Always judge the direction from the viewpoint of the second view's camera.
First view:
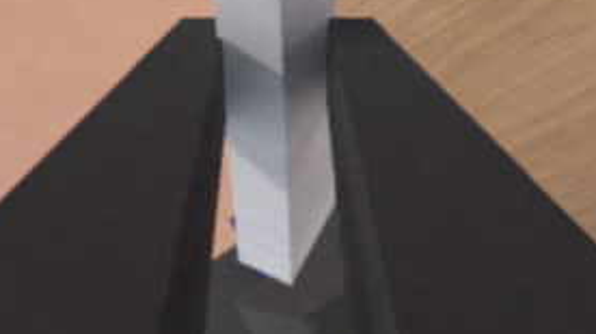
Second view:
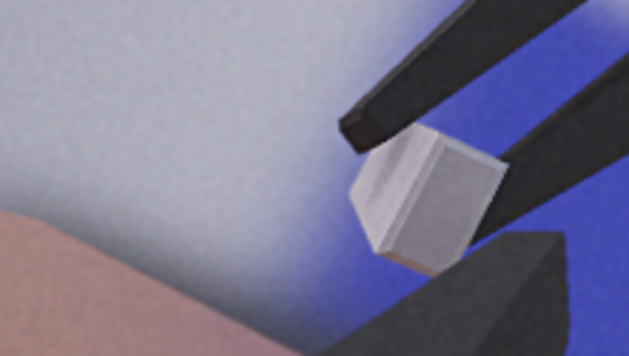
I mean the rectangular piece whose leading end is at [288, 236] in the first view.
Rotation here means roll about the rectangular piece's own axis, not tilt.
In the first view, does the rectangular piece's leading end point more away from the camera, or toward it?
Away
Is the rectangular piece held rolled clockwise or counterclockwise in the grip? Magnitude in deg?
Counterclockwise, 28 deg
